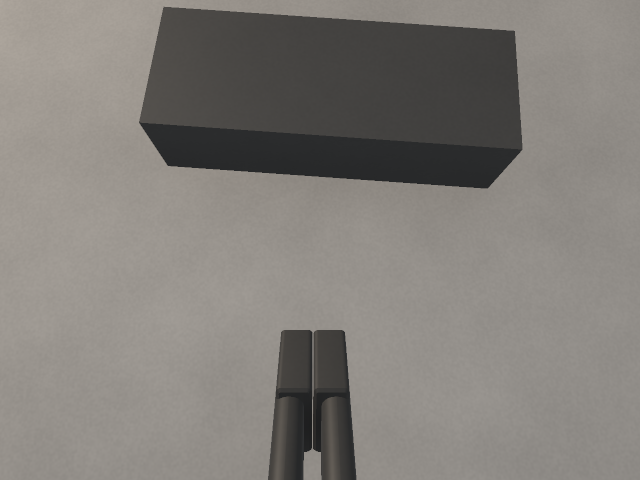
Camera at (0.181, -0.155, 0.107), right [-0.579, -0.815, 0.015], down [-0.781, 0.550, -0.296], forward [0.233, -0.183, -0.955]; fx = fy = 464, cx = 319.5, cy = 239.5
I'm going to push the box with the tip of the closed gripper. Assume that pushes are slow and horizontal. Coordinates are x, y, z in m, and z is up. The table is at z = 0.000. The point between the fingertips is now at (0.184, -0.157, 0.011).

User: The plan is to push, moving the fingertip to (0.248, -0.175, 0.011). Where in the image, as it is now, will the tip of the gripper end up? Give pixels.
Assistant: (219, 92)

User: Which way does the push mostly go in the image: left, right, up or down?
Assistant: up

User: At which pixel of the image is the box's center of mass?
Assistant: (332, 101)

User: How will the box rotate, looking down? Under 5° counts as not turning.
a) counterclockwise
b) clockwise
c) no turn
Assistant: b
